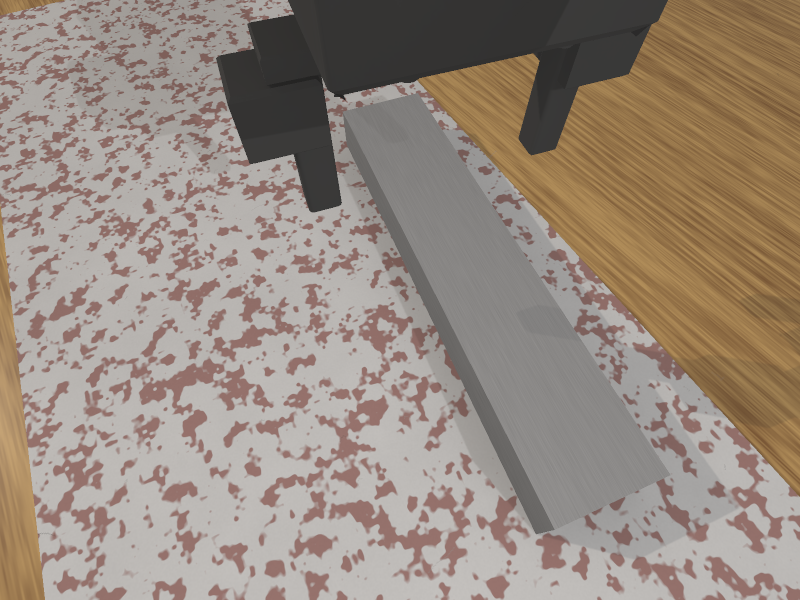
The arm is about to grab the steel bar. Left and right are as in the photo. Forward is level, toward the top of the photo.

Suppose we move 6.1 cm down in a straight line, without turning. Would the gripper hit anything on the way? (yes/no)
yes
